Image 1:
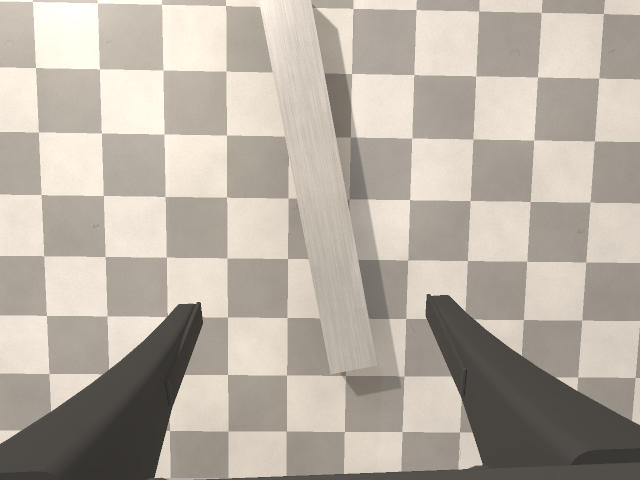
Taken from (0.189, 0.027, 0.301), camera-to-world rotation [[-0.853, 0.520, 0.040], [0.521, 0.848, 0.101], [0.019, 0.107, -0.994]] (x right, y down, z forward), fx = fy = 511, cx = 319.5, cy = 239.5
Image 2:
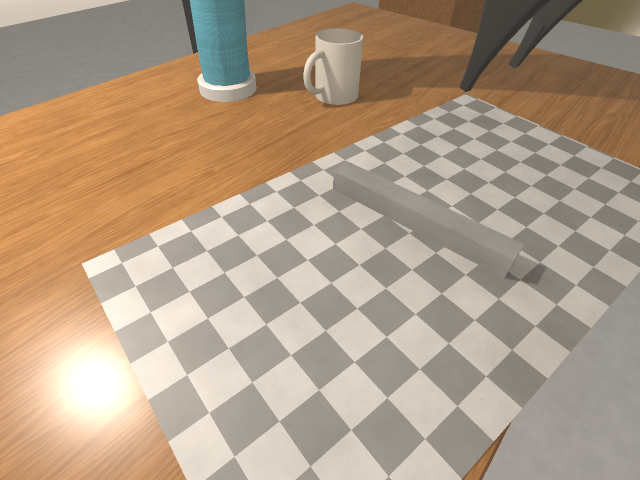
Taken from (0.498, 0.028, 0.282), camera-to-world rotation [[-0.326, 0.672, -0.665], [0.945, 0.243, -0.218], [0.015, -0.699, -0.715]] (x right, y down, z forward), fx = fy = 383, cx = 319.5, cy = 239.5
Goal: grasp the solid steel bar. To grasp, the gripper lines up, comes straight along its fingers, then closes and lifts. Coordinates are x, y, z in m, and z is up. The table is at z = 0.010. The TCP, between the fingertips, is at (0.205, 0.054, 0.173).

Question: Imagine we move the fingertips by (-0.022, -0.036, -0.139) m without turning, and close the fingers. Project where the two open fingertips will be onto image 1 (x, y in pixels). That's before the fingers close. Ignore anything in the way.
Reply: (257, 165) and (368, 162)

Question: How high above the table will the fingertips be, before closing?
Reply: 0.025 m

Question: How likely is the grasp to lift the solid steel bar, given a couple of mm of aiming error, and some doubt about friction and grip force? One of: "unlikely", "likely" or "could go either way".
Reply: could go either way
